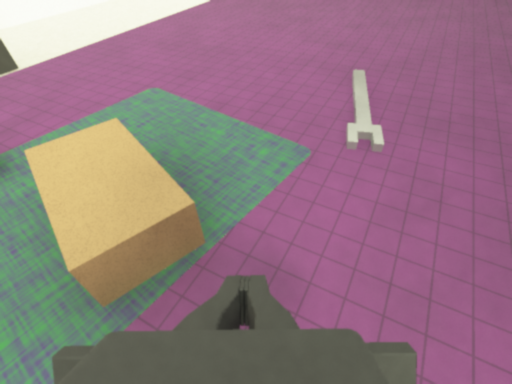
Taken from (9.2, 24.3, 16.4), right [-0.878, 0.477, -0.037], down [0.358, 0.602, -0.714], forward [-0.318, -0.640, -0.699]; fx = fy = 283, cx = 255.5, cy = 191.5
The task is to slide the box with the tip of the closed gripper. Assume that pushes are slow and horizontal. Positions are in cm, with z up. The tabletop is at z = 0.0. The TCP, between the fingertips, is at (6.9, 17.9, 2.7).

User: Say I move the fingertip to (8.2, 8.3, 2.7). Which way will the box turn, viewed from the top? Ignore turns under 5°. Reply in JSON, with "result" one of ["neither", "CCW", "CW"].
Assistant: {"result": "CCW"}

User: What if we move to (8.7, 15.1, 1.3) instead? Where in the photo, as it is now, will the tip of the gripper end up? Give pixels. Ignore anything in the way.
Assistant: (198, 277)

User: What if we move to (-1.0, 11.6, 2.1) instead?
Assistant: (301, 177)

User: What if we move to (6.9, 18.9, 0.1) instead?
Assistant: (257, 329)

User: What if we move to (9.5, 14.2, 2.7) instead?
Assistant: (174, 259)
